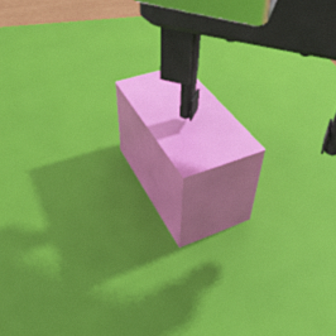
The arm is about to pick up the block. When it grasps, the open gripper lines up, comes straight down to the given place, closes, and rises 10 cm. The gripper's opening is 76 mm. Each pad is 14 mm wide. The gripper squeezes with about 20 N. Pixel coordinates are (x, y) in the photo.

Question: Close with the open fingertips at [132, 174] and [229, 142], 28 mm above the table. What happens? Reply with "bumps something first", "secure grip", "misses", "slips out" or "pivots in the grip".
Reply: secure grip
